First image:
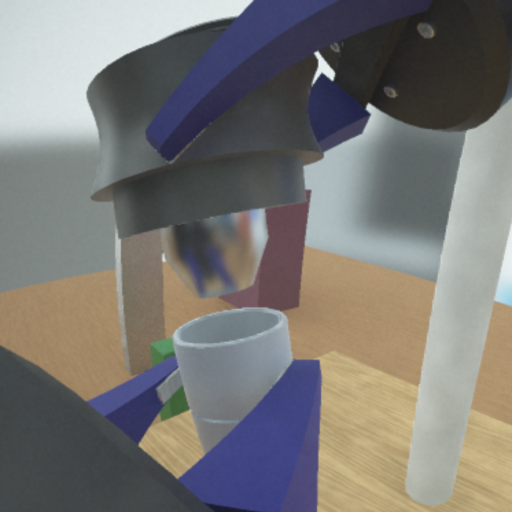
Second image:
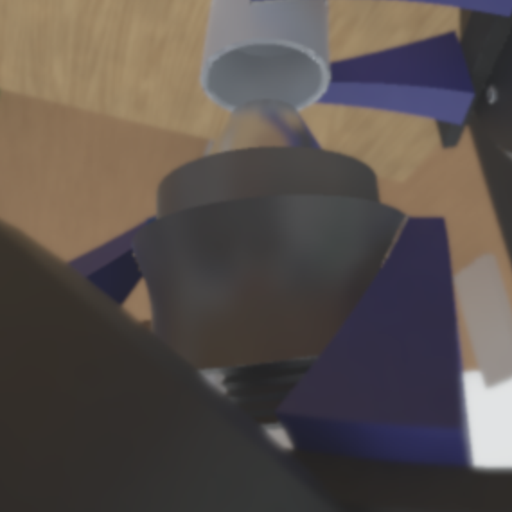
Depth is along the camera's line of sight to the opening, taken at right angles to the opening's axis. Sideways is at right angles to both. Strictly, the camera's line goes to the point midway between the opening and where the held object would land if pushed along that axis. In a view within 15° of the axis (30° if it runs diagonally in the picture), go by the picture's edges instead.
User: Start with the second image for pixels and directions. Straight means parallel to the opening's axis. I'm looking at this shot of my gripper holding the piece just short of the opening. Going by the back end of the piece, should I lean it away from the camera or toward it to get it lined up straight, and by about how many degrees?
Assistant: Toward the camera, 4°
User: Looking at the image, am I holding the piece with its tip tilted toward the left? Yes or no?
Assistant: Yes
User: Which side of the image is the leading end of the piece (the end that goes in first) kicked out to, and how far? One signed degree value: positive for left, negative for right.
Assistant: 2°
